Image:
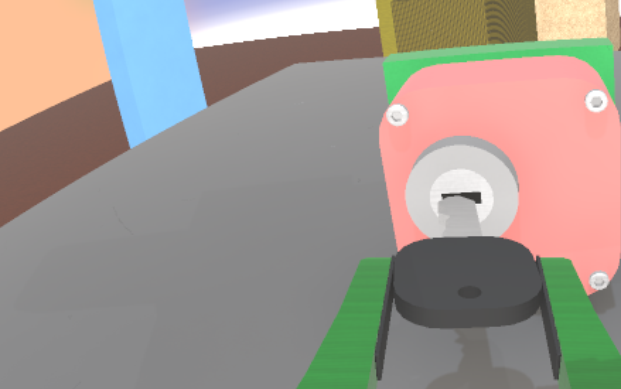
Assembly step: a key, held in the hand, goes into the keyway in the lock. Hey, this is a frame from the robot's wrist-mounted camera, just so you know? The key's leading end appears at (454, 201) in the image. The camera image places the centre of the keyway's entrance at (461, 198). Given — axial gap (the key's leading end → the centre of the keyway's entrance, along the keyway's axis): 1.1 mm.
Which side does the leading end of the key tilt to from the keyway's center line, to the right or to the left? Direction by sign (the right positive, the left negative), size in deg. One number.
-8
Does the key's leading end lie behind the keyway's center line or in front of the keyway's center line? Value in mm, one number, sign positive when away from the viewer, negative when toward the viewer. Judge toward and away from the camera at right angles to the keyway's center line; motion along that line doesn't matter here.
+1
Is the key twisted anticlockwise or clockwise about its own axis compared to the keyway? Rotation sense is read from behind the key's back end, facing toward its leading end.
Clockwise
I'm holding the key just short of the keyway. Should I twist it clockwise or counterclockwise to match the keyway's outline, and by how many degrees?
Counterclockwise, 6 degrees.
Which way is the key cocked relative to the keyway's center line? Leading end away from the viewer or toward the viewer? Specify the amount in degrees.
Away, 3 degrees
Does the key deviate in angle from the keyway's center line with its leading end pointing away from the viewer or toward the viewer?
Away
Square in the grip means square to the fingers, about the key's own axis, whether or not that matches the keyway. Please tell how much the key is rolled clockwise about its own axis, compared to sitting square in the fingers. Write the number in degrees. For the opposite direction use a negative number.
0
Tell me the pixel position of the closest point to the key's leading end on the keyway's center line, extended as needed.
(461, 200)
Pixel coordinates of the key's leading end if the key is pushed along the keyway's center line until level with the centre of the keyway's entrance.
(454, 199)
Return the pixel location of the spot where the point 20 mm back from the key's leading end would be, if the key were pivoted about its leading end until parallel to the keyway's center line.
(444, 244)
